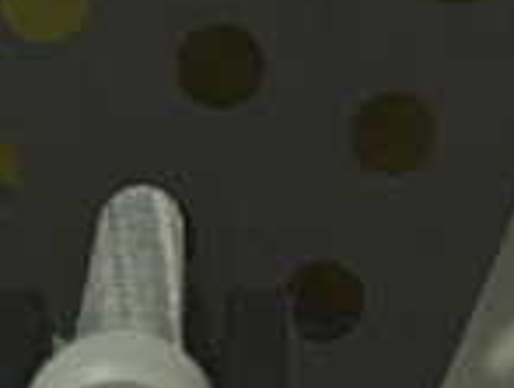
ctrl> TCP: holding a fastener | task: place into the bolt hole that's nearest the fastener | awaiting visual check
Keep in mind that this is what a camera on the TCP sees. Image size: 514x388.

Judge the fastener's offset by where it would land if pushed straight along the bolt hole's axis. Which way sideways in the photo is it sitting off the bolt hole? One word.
left

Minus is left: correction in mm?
1 mm

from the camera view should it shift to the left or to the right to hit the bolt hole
to the right

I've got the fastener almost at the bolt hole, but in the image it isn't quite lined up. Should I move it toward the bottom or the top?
bottom

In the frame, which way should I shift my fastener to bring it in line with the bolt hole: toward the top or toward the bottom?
bottom

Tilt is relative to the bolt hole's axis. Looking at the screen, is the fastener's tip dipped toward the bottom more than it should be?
No

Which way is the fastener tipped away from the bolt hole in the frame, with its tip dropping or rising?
rising

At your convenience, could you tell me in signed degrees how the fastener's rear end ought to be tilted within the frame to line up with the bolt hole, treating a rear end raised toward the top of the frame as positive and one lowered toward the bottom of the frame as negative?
+2°
